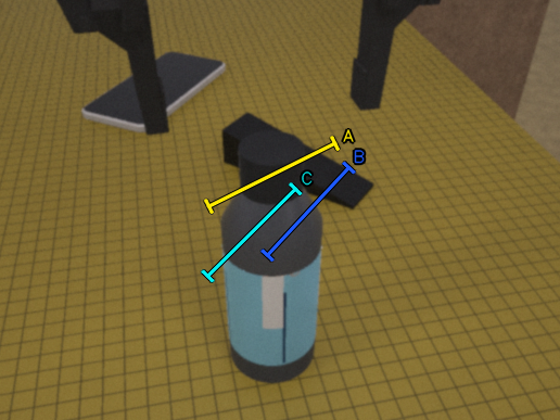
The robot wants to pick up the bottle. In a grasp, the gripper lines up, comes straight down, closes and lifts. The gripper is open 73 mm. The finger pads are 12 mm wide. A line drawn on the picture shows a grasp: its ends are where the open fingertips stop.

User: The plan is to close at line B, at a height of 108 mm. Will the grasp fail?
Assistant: Yes
